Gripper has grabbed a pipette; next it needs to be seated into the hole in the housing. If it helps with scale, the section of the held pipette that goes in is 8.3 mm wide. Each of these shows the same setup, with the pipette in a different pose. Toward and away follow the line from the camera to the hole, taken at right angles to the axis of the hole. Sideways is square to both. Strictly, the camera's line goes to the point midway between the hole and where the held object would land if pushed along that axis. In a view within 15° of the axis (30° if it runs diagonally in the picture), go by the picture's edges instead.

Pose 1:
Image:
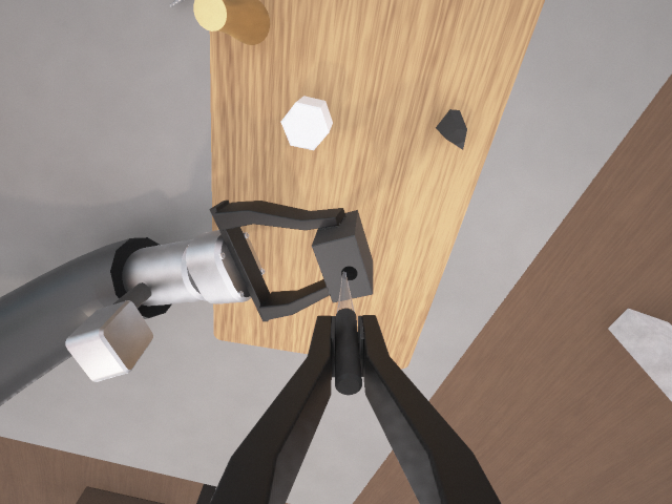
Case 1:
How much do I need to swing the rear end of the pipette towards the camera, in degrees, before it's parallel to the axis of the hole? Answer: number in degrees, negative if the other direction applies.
-5
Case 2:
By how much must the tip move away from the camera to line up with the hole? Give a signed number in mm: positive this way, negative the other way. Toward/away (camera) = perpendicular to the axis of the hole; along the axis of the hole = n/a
11.6
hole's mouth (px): (349, 273)
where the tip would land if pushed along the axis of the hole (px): (346, 255)
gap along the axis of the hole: 20.6 mm

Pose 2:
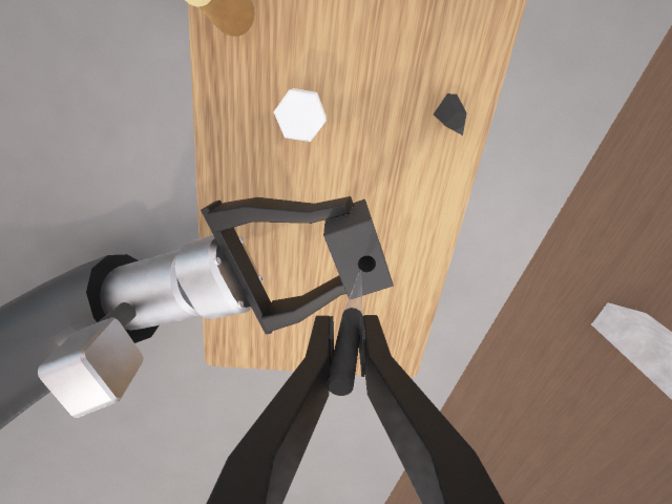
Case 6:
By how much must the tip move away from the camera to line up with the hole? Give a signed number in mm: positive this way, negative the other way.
-1.8
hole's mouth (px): (366, 264)
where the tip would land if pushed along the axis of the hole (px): (360, 267)
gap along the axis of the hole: 4.1 mm

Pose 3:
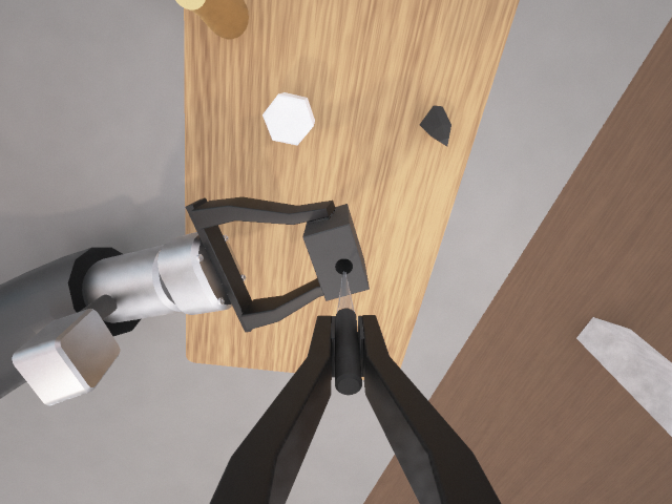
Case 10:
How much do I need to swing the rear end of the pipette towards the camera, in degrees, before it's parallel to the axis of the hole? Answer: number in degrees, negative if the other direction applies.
0
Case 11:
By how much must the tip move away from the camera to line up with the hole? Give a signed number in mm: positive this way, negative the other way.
0.0
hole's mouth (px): (344, 266)
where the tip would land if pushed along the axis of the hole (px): (344, 266)
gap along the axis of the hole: 8.2 mm

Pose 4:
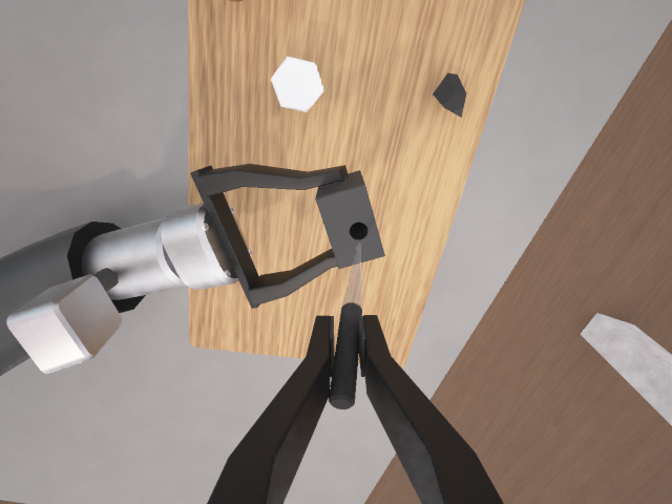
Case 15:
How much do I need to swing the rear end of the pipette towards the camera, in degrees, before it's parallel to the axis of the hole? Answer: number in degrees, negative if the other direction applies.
17
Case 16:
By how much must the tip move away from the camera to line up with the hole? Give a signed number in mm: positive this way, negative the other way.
-4.1
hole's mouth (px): (358, 231)
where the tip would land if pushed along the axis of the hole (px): (358, 238)
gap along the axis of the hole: 8.3 mm

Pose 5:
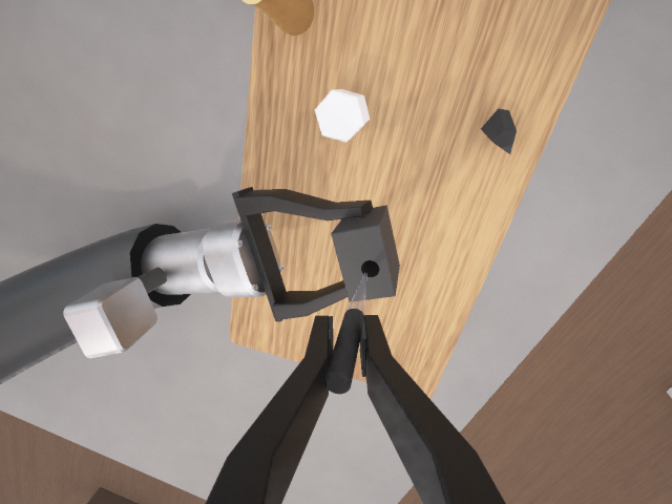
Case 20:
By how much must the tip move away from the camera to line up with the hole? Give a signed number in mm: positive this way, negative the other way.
-2.9
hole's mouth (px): (370, 269)
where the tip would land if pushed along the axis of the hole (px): (366, 272)
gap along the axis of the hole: 1.8 mm

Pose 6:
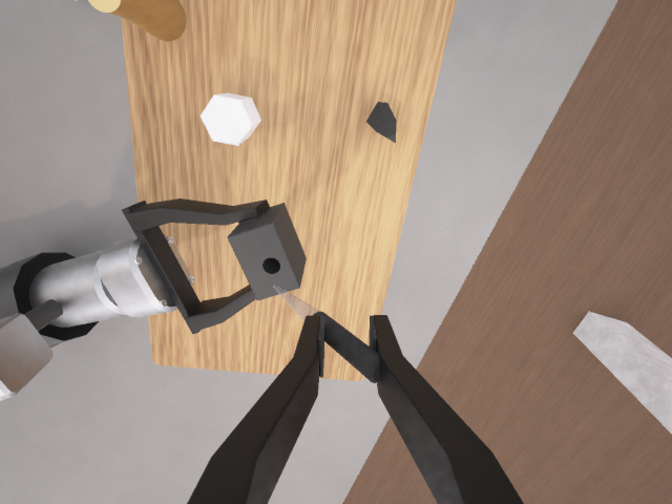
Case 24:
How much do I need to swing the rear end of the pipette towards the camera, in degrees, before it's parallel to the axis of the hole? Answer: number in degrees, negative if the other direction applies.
-17
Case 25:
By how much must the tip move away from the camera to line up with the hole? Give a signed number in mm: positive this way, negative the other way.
-1.2
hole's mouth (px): (271, 265)
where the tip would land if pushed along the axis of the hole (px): (279, 270)
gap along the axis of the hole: 18.2 mm

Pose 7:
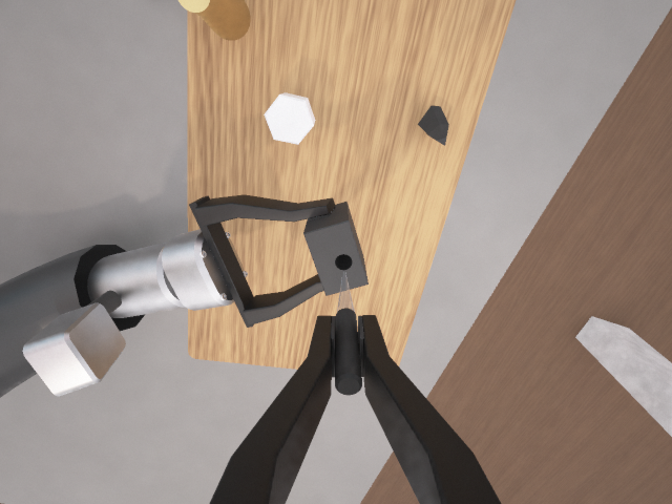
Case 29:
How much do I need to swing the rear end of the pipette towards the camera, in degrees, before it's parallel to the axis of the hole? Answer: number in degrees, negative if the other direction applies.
0
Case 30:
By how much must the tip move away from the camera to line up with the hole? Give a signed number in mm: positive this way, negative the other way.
0.0
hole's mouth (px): (343, 262)
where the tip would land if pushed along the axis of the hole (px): (343, 262)
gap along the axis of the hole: 14.3 mm

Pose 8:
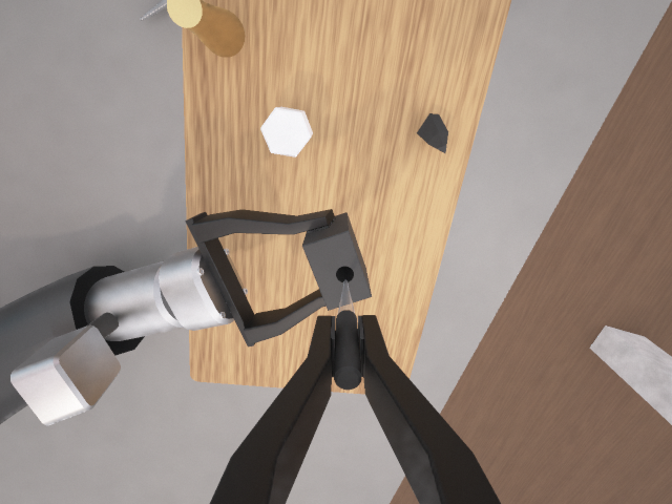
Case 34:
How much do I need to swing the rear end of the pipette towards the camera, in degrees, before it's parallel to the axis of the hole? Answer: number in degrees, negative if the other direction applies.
-2
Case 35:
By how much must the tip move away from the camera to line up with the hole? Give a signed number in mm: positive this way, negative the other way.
-2.2
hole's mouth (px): (344, 274)
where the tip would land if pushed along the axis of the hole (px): (345, 278)
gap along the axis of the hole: 4.4 mm
